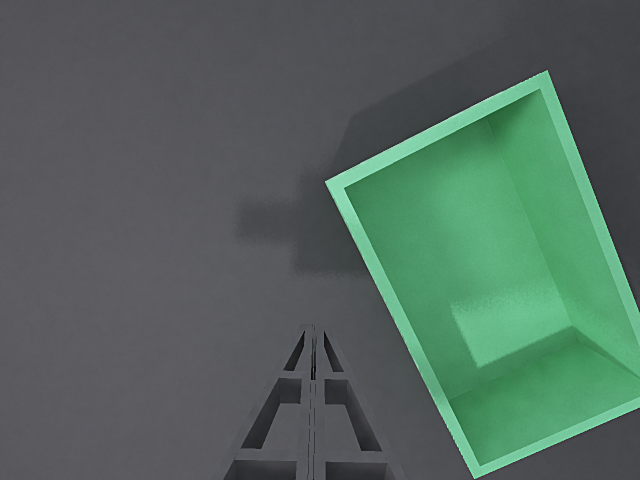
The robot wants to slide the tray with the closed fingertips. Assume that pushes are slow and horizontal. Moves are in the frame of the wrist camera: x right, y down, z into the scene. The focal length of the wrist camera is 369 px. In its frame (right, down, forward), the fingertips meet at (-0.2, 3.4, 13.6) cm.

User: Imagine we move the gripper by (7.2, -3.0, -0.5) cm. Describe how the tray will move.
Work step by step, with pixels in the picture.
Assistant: The push goes from (314, 330) to (516, 250).
In the picture, it goes mostly right.
The center of mass is at (474, 273). Projected to the push's height, it's at (498, 288).
The push's line passes above the center of mass.
Pushing right, above the center of mass, turns it clockwise.
Answer: It slides, and turns clockwise by about 20° (seen from above).

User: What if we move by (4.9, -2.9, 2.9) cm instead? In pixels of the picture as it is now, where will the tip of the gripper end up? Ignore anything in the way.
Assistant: (424, 249)

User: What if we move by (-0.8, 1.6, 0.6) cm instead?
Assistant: (293, 368)

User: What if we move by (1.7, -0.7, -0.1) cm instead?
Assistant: (360, 312)

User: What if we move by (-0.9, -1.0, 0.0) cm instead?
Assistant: (289, 303)

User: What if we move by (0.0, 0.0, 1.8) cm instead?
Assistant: (315, 320)

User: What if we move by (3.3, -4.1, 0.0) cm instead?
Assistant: (403, 218)

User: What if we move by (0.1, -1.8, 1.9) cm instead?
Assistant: (316, 277)
